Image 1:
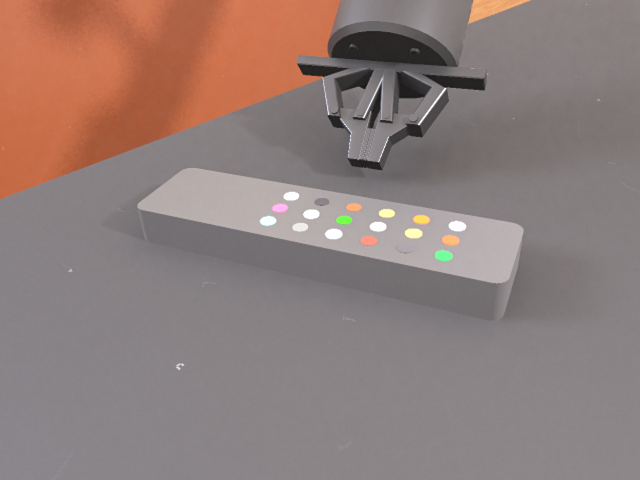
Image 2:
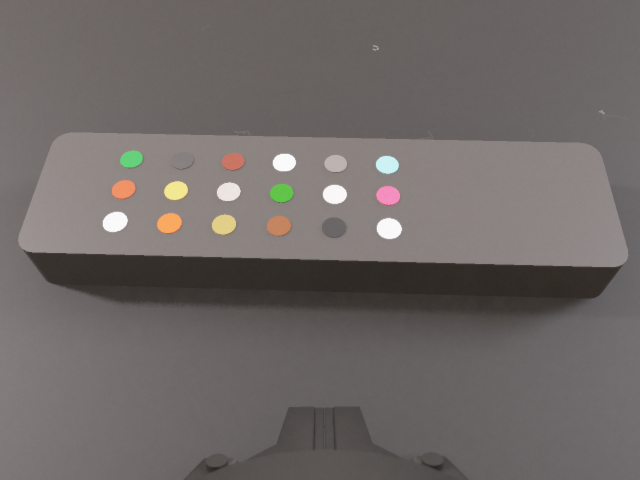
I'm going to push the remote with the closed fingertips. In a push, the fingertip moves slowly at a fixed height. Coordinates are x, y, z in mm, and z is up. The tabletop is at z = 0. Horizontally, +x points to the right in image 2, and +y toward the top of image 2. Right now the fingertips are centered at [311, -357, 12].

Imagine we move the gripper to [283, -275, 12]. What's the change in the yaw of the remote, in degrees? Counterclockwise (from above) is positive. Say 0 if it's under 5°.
-24
